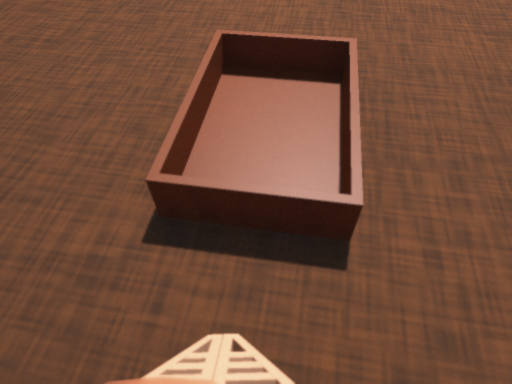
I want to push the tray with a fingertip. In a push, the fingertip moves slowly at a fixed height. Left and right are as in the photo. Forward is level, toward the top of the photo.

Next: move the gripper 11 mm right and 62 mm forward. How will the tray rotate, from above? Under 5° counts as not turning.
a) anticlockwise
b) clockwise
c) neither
c

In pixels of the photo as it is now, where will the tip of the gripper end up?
[258, 189]

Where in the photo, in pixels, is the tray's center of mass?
[271, 122]
